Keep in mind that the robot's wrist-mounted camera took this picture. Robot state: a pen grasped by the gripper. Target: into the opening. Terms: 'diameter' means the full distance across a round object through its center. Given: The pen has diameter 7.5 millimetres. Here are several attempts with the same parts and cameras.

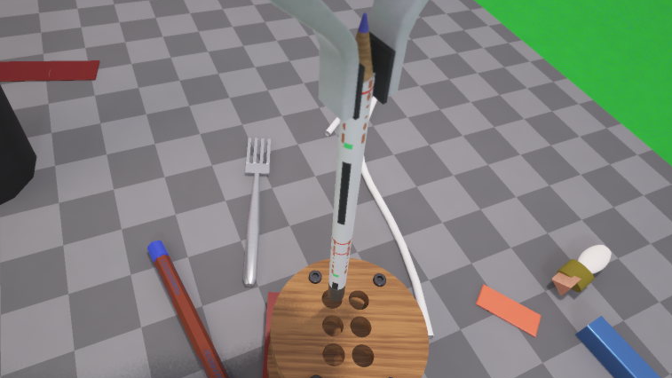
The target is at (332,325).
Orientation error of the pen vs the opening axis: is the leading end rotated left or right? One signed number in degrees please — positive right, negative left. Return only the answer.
4
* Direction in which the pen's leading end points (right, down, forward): [0.00, 0.62, 0.79]

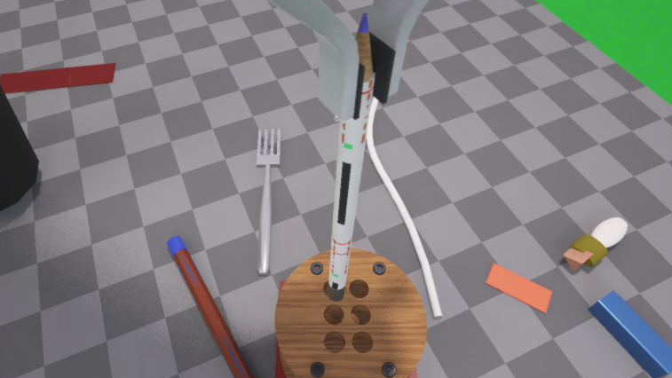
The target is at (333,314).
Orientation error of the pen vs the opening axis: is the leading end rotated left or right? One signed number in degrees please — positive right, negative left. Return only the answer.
0
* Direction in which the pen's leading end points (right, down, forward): [0.00, 0.62, 0.79]

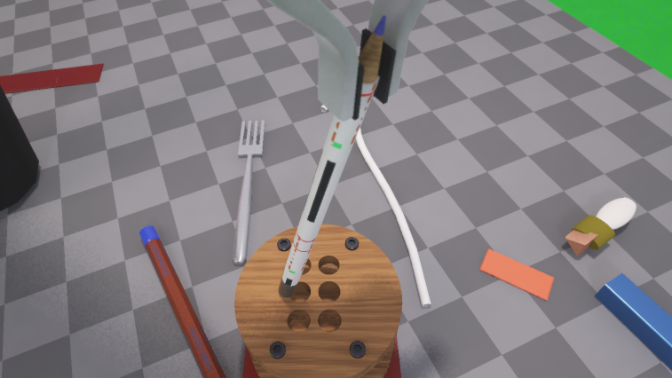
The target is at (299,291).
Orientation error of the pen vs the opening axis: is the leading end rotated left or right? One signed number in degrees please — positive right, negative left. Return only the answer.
-12
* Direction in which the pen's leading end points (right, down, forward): [-0.18, 0.60, 0.78]

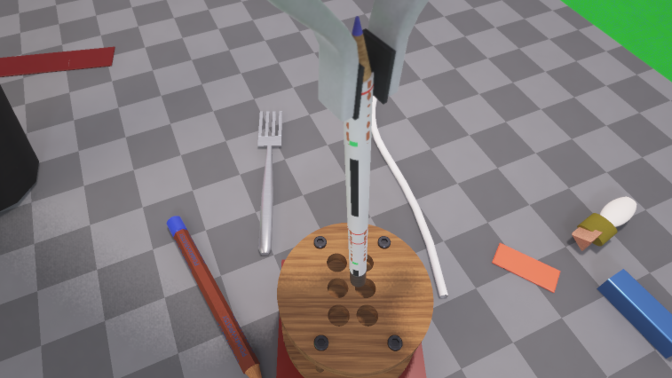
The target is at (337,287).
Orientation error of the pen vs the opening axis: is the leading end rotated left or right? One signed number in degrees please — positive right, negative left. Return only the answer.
4
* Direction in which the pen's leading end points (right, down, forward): [0.08, 0.57, 0.81]

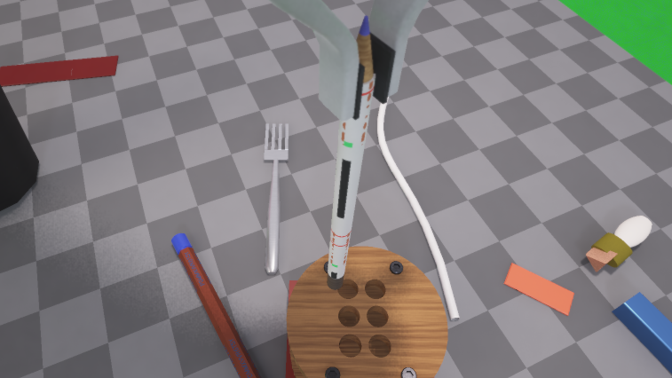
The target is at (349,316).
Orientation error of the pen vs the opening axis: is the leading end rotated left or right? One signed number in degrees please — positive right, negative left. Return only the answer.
-1
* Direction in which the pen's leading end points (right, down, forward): [0.00, 0.58, 0.81]

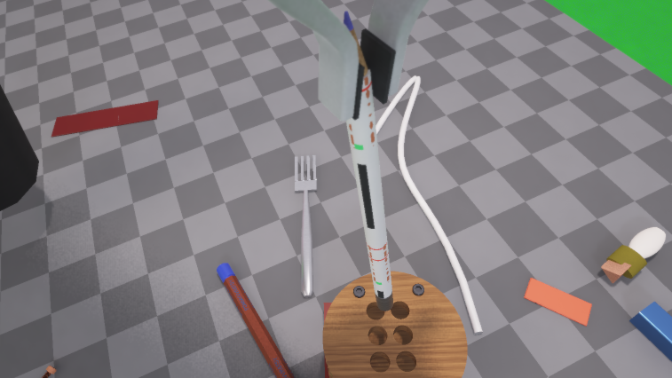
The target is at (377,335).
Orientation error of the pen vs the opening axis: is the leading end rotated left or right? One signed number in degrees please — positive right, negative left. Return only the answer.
5
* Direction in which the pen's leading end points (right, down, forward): [0.17, 0.64, 0.75]

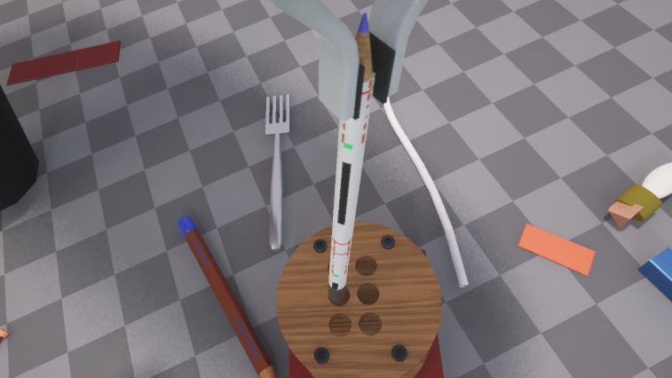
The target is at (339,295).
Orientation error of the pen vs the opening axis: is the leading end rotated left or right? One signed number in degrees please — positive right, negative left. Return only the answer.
-9
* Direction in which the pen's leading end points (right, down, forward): [0.00, 0.62, 0.79]
